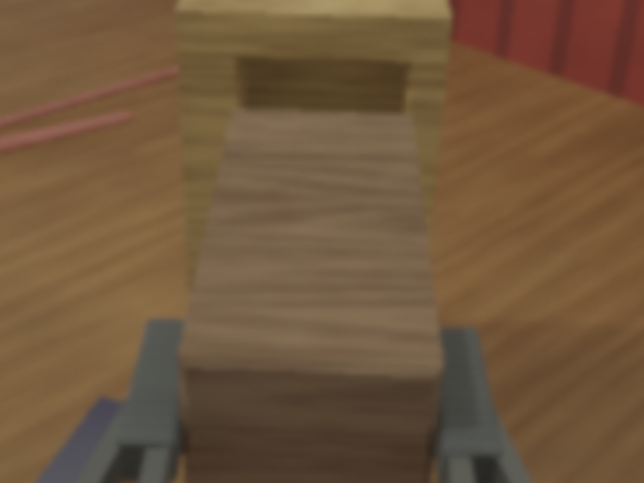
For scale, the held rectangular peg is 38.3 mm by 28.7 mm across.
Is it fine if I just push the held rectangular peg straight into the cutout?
Yes. It's lined up and straight, so slide it straight in.
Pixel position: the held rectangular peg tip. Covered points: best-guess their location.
x=320, y=169
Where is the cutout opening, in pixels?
x=322, y=122
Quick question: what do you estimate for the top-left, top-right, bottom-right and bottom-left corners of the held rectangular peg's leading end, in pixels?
x=238, y=112, x=405, y=117, x=397, y=224, x=239, y=219
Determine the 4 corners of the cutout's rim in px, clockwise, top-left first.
x=239, y=60, x=409, y=64, x=400, y=180, x=240, y=175
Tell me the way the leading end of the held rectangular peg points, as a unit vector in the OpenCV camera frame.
[0.04, -0.55, 0.84]
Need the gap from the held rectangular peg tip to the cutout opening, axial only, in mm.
25.8 mm
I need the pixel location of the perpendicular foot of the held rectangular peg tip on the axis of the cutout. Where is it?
x=320, y=170
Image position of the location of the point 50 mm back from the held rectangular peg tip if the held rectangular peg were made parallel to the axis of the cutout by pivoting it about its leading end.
x=315, y=293
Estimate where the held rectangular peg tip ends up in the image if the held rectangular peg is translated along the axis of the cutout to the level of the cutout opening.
x=321, y=121
